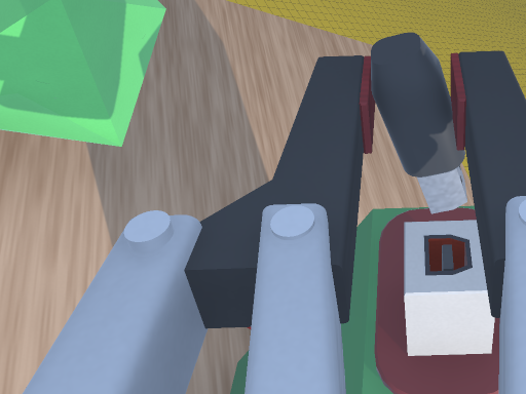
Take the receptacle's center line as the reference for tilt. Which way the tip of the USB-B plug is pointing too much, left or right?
It points too much to the right.
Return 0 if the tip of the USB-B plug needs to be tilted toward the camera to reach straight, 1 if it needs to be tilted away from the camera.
0
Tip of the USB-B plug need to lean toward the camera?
Yes
